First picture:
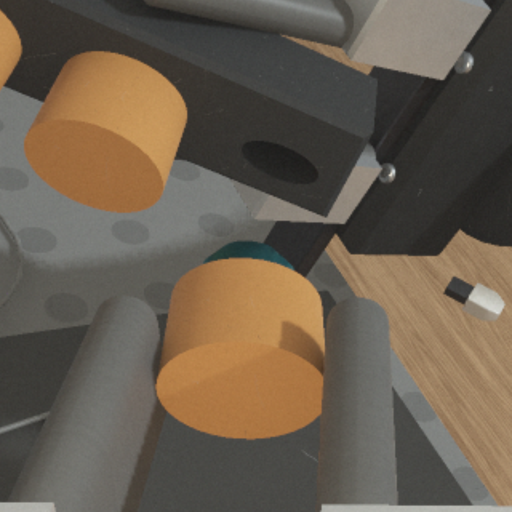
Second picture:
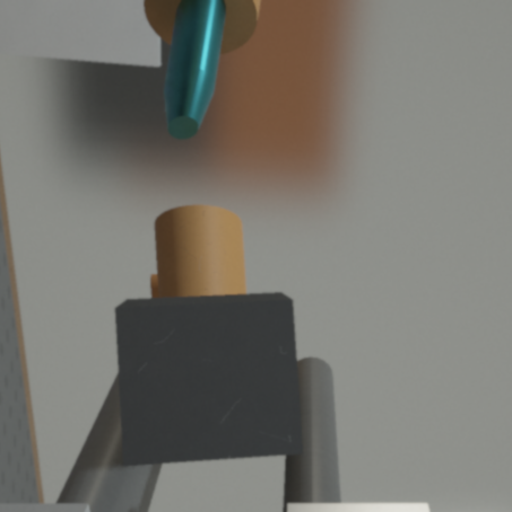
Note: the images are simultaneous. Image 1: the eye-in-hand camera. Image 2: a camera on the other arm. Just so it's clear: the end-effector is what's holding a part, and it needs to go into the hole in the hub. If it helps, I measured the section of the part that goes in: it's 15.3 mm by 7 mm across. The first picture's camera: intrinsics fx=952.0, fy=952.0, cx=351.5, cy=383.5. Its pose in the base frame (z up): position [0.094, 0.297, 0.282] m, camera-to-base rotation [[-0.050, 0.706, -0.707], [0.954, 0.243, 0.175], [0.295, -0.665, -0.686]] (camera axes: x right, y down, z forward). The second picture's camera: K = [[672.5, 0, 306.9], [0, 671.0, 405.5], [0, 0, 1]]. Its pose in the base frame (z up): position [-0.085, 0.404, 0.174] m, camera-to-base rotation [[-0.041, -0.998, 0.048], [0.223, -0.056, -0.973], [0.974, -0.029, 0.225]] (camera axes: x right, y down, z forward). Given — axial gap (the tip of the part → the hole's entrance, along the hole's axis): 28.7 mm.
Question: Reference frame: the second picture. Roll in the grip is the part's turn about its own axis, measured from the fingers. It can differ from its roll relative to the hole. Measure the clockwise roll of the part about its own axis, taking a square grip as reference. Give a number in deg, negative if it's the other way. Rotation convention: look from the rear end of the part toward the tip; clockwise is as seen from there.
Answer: 8

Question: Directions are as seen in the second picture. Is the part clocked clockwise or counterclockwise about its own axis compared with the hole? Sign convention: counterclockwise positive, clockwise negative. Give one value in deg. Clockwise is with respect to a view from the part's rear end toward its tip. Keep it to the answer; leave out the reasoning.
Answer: 17

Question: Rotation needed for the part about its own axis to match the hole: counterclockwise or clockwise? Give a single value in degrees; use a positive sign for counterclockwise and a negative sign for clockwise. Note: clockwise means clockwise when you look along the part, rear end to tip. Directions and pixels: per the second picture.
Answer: -17

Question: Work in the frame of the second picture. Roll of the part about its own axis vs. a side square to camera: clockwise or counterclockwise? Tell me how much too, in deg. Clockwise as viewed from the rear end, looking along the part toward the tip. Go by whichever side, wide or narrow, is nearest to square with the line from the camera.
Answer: 8° counterclockwise

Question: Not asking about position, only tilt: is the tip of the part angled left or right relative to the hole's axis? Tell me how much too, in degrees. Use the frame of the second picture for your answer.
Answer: 12° left

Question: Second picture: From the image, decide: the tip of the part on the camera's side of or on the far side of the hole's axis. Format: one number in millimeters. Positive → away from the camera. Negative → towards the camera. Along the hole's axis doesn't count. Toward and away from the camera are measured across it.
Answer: 2

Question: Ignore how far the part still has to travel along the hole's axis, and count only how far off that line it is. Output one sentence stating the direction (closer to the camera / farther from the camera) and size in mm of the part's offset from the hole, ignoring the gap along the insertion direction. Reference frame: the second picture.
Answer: The part is 2 mm farther from the camera.

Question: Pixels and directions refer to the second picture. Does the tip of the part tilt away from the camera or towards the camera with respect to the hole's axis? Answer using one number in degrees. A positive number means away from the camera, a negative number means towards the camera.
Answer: 3

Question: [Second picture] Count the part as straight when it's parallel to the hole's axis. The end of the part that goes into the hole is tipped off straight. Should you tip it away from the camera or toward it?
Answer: toward

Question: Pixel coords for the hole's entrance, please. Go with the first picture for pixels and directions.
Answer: (280, 162)

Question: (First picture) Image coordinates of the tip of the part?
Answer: (249, 252)

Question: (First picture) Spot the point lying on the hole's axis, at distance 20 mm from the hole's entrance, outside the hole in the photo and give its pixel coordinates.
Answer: (268, 225)

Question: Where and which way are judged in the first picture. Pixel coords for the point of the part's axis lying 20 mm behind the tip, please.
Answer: (246, 313)

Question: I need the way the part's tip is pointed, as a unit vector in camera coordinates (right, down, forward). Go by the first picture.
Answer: [-0.06, -0.59, 0.80]

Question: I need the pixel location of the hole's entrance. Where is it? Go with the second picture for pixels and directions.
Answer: (193, 313)

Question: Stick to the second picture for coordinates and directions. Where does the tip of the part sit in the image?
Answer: (182, 128)

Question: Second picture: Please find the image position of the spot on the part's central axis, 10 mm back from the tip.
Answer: (192, 63)

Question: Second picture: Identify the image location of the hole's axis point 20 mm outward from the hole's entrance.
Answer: (185, 179)

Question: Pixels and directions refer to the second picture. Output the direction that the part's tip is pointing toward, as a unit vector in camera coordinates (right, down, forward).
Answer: [-0.15, 0.99, -0.02]

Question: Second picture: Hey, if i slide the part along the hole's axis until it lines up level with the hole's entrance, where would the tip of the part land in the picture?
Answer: (194, 316)

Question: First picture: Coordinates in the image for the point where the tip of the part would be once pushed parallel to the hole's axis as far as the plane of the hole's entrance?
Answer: (269, 158)

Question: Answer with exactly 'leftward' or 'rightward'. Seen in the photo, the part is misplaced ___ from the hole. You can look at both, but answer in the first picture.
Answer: leftward

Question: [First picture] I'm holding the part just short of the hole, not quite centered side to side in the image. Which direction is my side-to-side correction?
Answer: Rightward.
